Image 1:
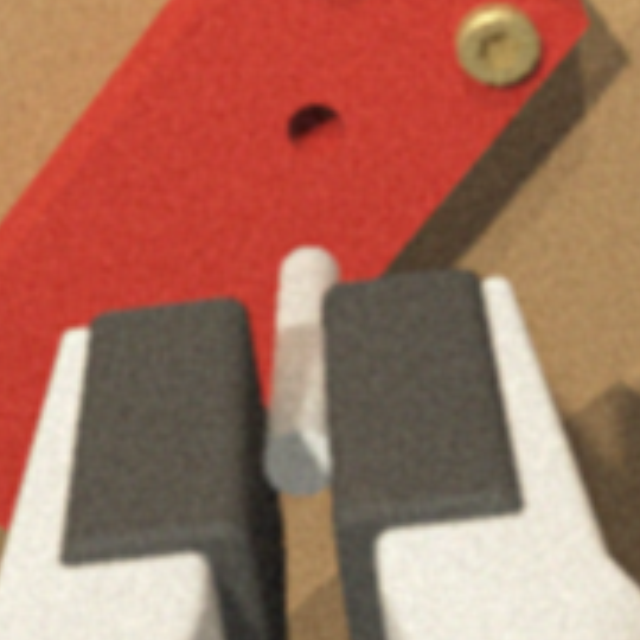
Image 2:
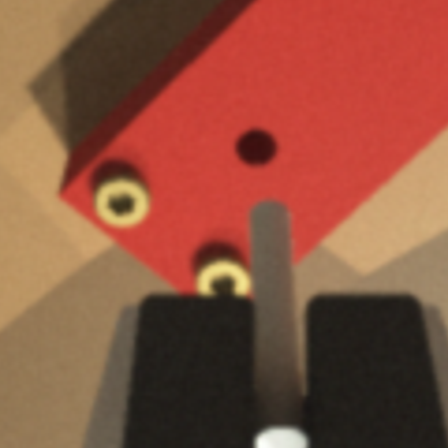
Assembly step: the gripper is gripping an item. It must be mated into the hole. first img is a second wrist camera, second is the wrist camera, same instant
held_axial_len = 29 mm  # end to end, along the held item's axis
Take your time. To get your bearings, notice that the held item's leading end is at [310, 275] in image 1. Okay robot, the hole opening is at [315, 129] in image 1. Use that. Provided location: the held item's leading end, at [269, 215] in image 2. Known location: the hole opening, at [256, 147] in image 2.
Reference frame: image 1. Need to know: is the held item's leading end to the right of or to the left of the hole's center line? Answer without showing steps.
Left
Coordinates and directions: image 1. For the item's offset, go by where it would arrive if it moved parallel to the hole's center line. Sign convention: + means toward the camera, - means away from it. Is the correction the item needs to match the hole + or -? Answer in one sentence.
The correction is +.
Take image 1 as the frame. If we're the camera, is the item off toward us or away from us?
away from us
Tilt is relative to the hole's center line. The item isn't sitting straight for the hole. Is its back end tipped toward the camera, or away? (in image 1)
Toward
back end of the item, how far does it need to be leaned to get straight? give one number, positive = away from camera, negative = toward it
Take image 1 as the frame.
+11.4°
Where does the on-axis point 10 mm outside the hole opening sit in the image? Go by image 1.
[319, 193]
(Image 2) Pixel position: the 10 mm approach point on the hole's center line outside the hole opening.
[257, 191]
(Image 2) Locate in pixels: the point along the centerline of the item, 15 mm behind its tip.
[275, 324]
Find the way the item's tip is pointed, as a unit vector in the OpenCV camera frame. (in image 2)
[-0.03, -0.53, 0.85]
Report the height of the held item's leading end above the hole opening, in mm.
18
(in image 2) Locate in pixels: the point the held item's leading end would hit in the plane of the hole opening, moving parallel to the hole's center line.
[266, 133]
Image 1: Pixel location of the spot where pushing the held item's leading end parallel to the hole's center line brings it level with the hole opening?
[304, 151]
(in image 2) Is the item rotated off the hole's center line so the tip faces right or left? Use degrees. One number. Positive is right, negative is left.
-0.9
